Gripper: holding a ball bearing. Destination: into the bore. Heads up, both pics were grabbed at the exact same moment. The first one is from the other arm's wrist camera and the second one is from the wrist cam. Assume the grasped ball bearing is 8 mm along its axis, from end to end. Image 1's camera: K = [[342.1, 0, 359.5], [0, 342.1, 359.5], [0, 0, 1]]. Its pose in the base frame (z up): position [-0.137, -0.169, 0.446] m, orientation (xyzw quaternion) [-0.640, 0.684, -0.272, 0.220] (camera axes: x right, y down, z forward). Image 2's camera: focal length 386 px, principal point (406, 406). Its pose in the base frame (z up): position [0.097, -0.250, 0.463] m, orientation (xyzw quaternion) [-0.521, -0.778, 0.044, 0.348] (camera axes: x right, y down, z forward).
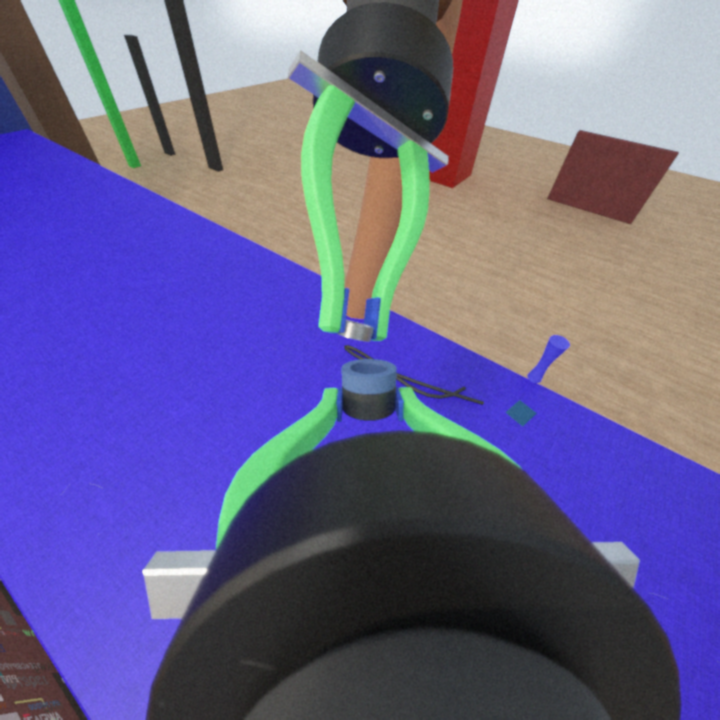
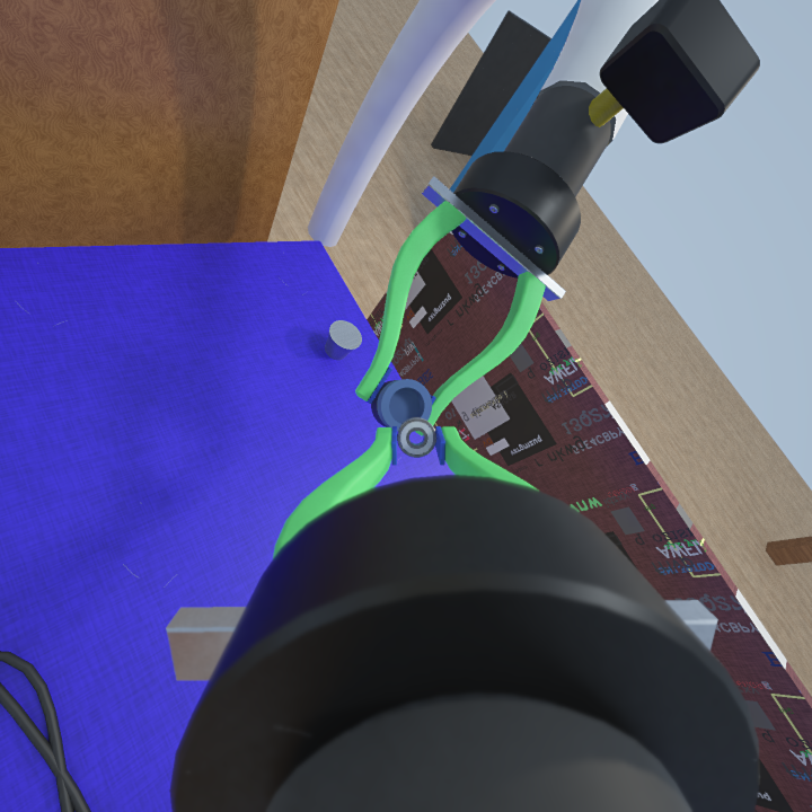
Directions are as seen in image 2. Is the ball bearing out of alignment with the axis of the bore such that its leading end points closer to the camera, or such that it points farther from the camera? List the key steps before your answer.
Leading end at (416, 436)
10 mm back along its center line: (417, 438)
If it were straight, that would be at (423, 438)
The difference has a component of 5.7 px closer to the camera
At about 1.96 px/mm, that's 5.7 / 1.96 = 2.9 mm
Its back end leans asin(2.9 / 10) = 17° that way, so its leading end points farther from the camera
=> Farther
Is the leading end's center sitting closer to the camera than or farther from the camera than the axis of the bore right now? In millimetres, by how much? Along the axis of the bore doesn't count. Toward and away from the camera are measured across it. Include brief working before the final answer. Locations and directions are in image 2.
Image 2: leading end at (416, 436), bore at (407, 406)
Image 1: leading end at (353, 337), bore at (369, 367)
Let g be the gap along the axis, d the offset away from image 2's camera, and s the offset downward in image 2
s ≈ 14.3 mm
In image 2 it looks 6.2 mm out along the axis: 0.32 g + 0.94 d - 0.1 s = 6.2
In image 1 it looks 16.4 mm out along the axis: 0.94 g - 0.12 d + 0.31 s = 16.4
Solving: g = 13.2 mm, d = 3.6 mm
=> 3.6 mm farther
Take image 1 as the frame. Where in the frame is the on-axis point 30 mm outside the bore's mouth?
(369, 310)
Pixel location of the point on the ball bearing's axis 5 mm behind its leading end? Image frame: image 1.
(355, 328)
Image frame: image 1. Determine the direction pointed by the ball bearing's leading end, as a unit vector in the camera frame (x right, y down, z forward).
[-0.25, 0.96, 0.15]
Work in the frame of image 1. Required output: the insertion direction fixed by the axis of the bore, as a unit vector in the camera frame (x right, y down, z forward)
[0.00, 0.95, 0.31]
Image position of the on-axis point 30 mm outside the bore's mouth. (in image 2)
(427, 408)
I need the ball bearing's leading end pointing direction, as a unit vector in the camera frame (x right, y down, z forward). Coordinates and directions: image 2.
[-0.02, -0.02, 1.00]
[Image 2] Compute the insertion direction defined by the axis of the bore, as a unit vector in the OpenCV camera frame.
[-0.31, -0.04, 0.95]
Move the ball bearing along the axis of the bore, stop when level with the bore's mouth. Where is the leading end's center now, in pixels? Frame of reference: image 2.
(407, 433)
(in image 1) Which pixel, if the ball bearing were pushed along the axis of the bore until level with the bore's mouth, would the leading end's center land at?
(353, 360)
